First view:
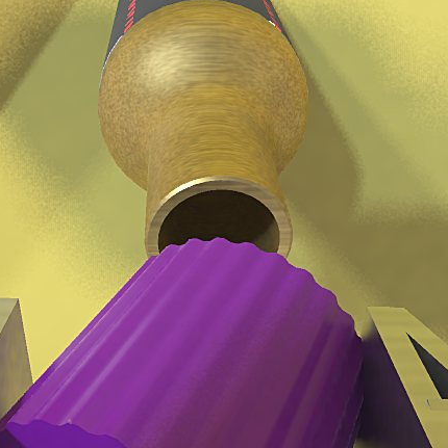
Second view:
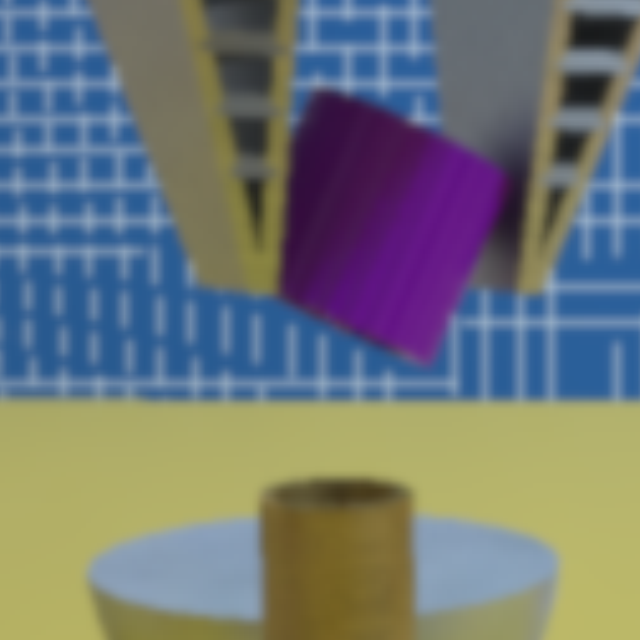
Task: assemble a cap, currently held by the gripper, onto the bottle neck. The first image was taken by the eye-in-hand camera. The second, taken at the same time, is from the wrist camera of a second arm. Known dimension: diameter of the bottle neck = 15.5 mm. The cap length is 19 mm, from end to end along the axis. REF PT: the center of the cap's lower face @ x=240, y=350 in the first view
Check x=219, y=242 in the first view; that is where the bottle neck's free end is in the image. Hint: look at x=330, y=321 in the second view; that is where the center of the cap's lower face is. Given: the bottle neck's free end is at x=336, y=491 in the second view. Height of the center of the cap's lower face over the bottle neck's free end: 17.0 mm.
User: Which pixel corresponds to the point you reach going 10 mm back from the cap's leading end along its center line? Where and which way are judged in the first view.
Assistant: x=187, y=441
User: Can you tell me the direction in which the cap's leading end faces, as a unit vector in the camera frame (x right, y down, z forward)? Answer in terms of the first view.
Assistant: [0.41, -0.45, 0.80]
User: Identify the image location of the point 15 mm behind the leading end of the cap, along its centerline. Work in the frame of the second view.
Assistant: x=393, y=178
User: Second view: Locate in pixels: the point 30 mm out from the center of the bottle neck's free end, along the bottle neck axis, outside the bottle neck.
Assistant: x=327, y=183
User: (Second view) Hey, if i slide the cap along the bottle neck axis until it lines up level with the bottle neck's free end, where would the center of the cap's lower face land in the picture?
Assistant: x=335, y=494
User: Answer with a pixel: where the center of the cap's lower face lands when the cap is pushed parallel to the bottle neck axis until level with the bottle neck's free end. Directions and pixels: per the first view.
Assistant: x=224, y=233
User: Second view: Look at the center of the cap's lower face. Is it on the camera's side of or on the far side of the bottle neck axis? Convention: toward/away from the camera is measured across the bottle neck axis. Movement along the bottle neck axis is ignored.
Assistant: camera's side
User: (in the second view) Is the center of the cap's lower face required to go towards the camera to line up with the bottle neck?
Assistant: no
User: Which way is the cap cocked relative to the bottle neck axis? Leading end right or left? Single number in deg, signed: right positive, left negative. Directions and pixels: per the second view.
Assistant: -25
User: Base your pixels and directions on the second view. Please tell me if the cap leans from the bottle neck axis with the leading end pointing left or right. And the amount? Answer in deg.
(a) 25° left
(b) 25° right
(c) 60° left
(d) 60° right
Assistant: a
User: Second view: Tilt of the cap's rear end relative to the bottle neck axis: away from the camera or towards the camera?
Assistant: away
